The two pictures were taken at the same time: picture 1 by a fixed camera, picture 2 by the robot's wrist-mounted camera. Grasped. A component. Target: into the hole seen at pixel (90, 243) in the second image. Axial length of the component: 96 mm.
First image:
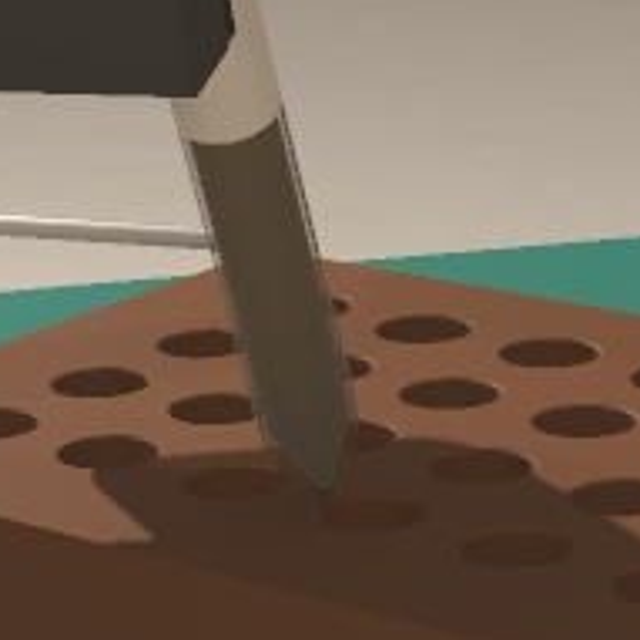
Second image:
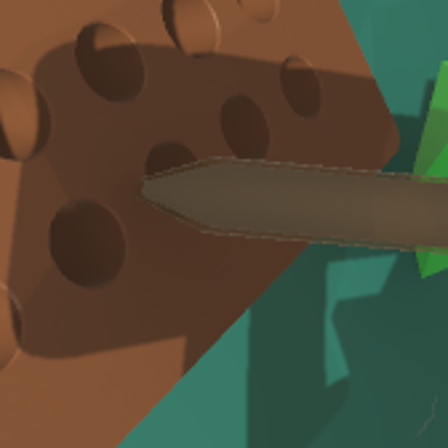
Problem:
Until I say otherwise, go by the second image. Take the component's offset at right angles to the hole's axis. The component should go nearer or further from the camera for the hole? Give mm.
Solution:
Nearer, 8.6 mm.

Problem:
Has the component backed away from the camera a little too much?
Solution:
Yes

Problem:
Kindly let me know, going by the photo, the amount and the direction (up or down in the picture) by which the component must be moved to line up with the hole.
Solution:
Down, 4.9 mm

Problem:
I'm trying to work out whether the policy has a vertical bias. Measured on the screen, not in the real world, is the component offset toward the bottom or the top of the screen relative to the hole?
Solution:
Top

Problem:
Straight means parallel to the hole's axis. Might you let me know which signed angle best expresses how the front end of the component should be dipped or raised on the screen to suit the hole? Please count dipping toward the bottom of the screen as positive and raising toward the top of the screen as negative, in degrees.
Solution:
+21°

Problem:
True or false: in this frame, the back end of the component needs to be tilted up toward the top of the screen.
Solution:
True

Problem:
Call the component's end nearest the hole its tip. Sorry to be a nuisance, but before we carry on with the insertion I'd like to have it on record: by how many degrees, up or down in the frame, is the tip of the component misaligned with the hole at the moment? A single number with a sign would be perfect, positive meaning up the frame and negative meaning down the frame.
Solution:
+21°

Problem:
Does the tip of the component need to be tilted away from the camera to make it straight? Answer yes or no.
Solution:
yes

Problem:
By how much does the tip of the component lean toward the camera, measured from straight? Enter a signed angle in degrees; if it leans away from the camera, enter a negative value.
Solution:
18°

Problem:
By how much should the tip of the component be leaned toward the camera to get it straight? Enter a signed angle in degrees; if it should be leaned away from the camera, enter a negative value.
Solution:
-18°
